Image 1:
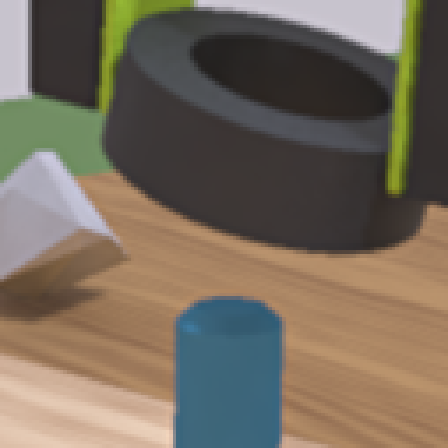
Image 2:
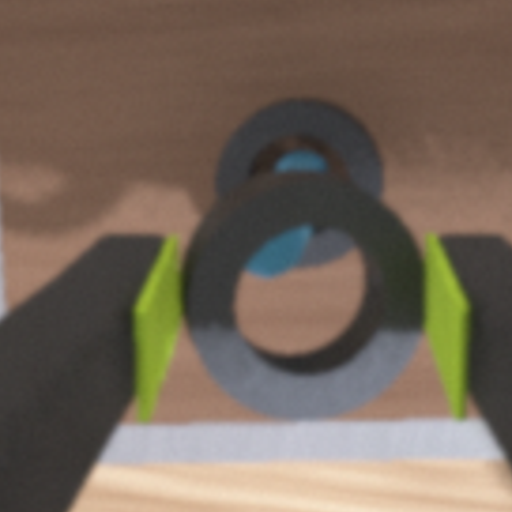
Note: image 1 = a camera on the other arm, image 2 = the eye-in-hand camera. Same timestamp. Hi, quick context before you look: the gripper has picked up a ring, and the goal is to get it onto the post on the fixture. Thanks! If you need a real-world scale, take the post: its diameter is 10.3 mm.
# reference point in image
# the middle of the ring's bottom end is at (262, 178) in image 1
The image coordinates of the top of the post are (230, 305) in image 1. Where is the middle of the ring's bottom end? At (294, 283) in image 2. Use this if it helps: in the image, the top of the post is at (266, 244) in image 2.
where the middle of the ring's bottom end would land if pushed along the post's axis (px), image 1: (259, 319)
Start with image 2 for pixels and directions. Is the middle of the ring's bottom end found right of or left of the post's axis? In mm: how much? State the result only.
right, 5.2 mm
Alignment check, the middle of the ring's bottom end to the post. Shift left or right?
left
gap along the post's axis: 13.3 mm
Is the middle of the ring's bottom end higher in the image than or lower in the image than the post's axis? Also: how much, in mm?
lower, 2.3 mm
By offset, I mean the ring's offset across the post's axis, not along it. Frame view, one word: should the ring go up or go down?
up
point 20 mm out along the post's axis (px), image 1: (234, 95)
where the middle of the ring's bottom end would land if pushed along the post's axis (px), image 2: (302, 261)
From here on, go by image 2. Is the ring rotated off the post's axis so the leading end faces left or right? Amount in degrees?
left, 17°
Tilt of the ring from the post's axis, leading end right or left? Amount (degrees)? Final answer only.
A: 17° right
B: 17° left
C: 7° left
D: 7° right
B
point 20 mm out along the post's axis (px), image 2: (248, 277)
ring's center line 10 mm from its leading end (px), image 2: (311, 302)
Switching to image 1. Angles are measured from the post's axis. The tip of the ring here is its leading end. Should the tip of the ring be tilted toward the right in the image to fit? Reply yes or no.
yes
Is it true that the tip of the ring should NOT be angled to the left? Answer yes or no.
yes
